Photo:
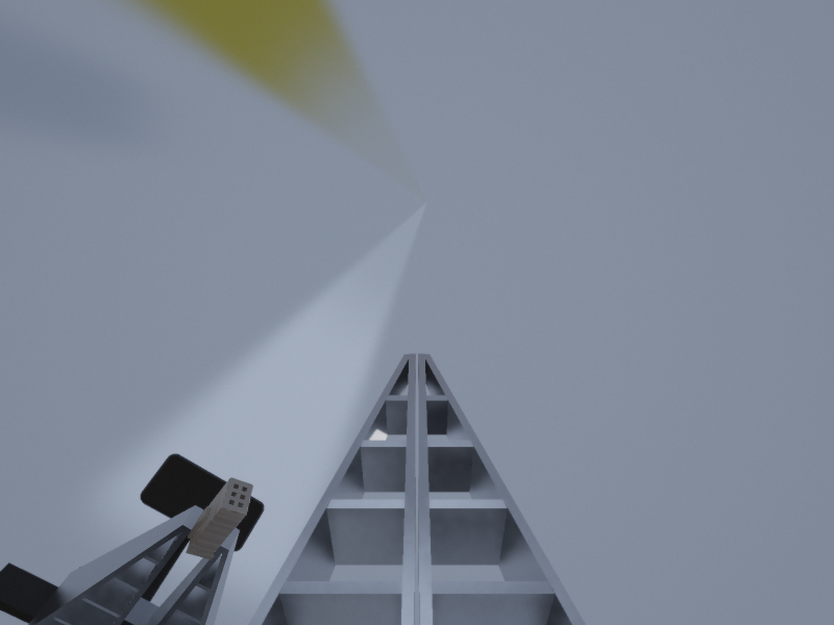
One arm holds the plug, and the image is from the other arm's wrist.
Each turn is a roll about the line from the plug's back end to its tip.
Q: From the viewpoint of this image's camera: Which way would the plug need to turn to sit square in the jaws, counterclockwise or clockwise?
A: clockwise
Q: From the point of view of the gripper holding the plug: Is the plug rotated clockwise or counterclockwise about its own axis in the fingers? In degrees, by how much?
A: clockwise, 13°
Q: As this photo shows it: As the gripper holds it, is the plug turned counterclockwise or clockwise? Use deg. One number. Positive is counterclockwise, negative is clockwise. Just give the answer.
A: 13
